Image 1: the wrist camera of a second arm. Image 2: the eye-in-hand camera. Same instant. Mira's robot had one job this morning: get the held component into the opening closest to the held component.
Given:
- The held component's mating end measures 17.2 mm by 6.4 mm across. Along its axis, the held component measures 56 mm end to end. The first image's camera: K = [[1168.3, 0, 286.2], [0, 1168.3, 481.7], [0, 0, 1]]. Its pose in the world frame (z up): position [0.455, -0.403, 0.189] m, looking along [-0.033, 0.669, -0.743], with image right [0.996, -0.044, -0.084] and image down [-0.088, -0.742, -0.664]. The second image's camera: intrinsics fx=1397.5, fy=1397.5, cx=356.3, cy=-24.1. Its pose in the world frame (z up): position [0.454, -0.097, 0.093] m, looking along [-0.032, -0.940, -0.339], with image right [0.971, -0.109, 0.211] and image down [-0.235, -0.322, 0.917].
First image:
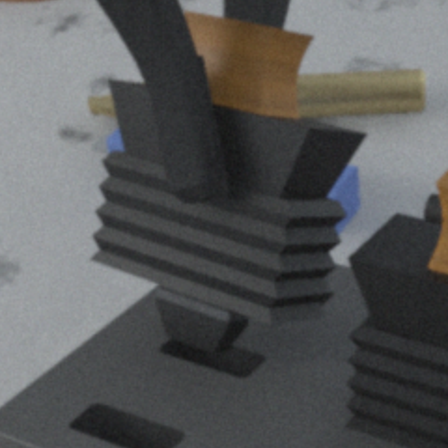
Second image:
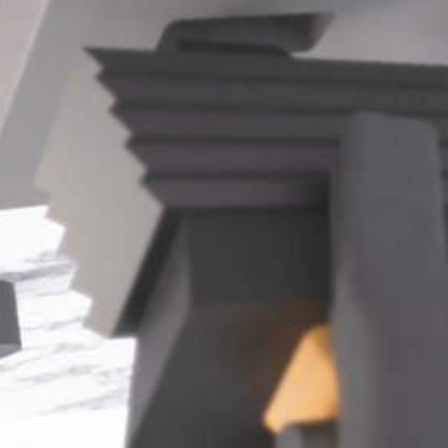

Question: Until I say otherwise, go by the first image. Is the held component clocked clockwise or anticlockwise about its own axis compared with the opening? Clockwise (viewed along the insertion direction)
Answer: Clockwise
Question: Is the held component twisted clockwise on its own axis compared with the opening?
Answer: Yes
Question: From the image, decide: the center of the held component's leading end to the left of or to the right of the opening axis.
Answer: Left
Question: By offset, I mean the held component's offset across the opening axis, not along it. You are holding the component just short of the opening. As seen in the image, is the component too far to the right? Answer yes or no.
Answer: No
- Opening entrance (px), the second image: (244, 36)
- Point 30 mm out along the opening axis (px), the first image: (205, 204)
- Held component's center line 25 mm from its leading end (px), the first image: (218, 208)
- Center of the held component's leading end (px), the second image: (222, 58)
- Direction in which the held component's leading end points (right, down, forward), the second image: [-0.40, -0.58, 0.71]
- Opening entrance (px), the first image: (212, 354)
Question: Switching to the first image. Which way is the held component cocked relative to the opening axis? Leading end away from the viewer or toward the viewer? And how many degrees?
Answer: 17° toward
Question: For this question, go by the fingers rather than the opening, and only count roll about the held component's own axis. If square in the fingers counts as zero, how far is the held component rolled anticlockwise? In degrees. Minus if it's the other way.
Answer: -8
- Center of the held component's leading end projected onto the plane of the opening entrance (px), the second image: (218, 42)
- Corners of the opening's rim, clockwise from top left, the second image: (169, 19), (339, 10), (312, 52), (147, 63)
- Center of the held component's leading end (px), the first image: (196, 343)
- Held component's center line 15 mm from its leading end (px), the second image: (272, 151)
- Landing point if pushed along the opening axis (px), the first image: (196, 352)
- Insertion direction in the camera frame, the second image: [-0.28, -0.83, 0.48]
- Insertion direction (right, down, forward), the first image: [0.00, 0.78, 0.63]
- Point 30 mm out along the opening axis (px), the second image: (319, 298)
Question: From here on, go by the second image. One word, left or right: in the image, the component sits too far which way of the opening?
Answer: left
